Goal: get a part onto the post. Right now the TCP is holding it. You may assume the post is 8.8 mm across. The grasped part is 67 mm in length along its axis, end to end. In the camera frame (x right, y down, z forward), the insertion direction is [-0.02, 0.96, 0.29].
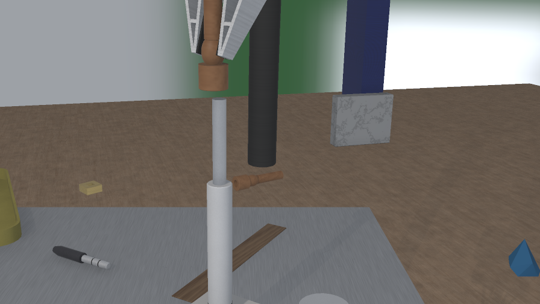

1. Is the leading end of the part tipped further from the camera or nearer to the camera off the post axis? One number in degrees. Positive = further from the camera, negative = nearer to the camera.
0

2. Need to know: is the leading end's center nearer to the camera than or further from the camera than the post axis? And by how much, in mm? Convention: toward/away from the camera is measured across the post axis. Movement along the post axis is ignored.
Unclear from this view: probably between 11 mm nearer and 3 mm further. A closer look or another angle would help.
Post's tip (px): (219, 98)
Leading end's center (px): (213, 88)
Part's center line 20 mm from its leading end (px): (213, 56)
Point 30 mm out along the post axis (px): (218, 50)

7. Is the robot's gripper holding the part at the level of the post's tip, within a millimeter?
No
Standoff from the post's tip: 6 mm
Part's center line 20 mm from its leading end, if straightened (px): (213, 56)
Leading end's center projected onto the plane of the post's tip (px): (213, 98)
